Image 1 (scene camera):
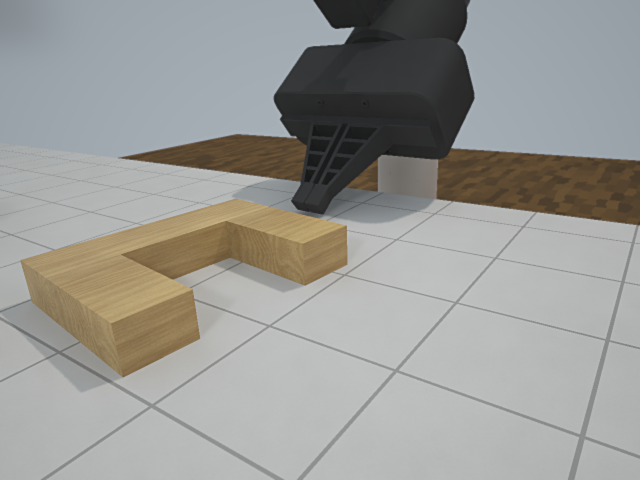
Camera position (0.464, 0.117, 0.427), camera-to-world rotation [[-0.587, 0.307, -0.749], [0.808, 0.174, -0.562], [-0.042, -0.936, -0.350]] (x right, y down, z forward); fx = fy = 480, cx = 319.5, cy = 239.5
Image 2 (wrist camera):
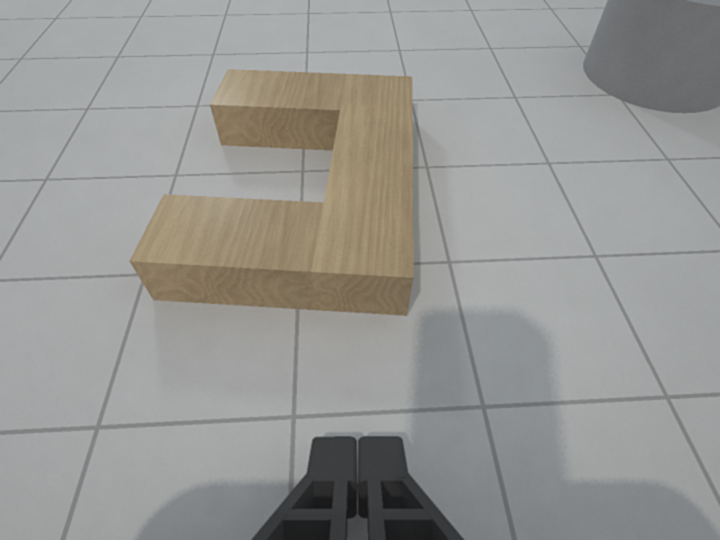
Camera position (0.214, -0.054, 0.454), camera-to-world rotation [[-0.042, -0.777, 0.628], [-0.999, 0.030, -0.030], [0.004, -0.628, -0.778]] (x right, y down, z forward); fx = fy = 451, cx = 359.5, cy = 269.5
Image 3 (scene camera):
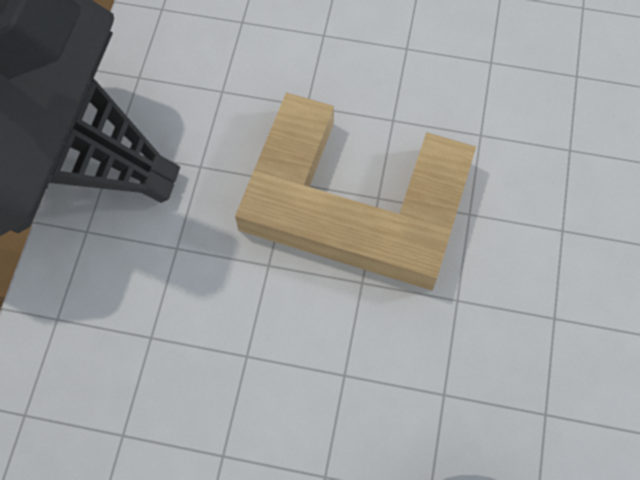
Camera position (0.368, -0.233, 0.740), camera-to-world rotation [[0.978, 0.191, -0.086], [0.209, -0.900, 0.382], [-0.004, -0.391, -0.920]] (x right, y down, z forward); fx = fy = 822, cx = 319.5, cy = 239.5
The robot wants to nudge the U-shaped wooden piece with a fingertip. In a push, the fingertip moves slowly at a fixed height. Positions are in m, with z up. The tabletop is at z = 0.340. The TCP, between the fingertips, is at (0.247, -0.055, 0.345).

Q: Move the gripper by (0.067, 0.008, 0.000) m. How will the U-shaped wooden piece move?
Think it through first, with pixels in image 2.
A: The push goes from (357, 454) to (326, 244).
In image 2, it goes mostly up.
The center of mass is at (319, 172). Projected to the push's height, it's at (320, 182).
The push's line passes through the center of mass.
Pushing up, through the center of mass, slides it with almost no turn.
Answer: It slides along with almost no turn.

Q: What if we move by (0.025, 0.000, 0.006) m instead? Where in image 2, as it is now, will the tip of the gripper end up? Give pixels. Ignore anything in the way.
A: (353, 345)
